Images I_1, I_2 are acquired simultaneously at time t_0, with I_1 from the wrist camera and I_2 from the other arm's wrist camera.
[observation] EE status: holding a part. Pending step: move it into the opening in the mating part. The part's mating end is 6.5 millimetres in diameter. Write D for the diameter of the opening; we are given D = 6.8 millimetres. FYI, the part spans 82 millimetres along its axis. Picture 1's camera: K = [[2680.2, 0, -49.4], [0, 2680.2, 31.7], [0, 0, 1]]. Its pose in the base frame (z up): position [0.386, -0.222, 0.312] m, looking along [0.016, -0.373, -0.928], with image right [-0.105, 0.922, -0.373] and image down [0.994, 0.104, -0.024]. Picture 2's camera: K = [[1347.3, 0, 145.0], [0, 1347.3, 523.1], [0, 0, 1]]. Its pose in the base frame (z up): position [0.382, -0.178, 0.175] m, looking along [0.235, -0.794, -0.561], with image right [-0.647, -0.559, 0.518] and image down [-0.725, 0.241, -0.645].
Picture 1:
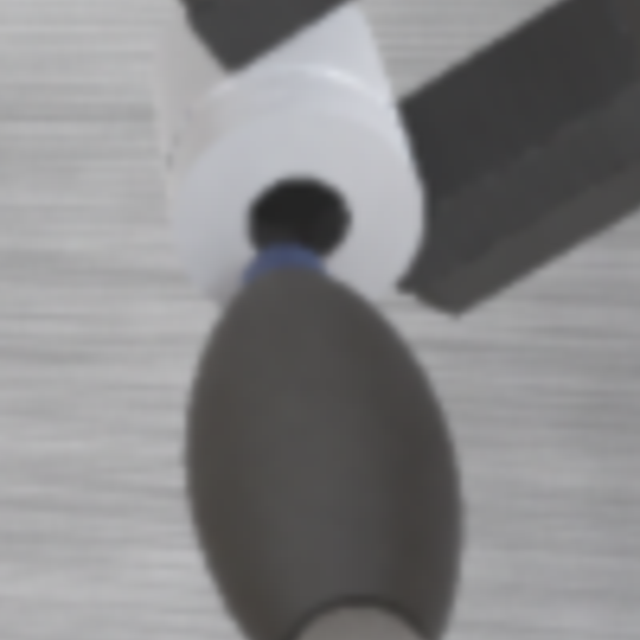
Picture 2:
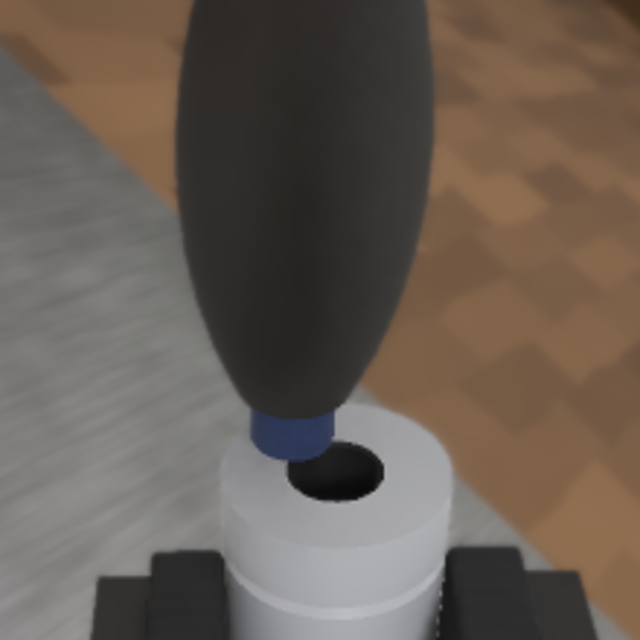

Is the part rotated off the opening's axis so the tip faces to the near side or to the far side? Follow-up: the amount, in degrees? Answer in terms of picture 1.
Far side, 1 degree

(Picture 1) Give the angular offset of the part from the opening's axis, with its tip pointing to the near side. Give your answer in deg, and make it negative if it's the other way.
-1

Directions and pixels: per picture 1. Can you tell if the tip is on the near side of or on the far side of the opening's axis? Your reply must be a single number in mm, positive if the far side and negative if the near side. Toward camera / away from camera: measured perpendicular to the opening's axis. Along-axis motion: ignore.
4.3
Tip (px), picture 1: x=284, y=283
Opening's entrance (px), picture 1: x=298, y=221
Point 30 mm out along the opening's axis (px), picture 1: x=355, y=476
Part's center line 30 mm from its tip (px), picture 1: x=332, y=536
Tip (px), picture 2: x=291, y=436
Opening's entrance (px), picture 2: x=335, y=470
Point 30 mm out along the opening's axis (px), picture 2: x=347, y=94
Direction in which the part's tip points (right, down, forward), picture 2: [0.04, 0.75, 0.66]
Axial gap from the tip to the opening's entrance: 0.7 mm
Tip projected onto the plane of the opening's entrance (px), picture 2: x=291, y=444
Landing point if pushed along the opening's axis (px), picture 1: x=283, y=277

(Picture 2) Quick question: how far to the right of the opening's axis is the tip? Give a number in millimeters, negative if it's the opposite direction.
-3.4

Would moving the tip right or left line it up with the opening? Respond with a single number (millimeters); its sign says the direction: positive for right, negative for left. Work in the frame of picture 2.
3.4
